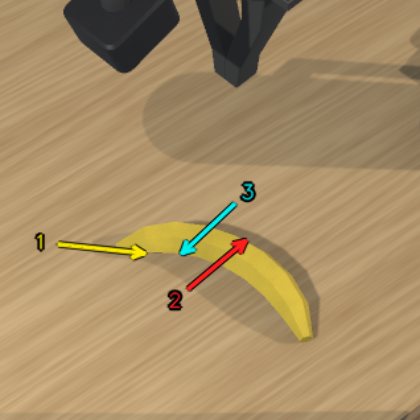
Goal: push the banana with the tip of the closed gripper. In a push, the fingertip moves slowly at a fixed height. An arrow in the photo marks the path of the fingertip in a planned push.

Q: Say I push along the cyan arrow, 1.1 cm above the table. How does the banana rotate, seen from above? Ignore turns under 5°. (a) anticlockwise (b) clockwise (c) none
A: a
